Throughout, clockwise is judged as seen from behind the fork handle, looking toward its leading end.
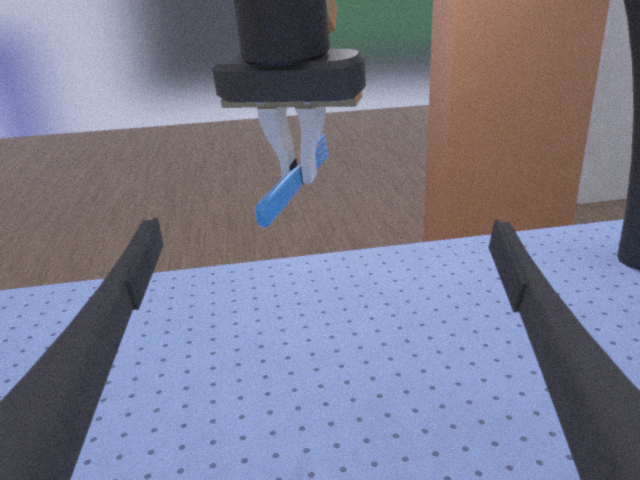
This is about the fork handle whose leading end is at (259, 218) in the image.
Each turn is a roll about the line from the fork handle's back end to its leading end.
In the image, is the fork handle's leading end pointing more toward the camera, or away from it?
toward

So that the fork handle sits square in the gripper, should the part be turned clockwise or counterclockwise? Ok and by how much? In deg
7° counterclockwise

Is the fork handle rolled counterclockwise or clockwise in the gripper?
clockwise
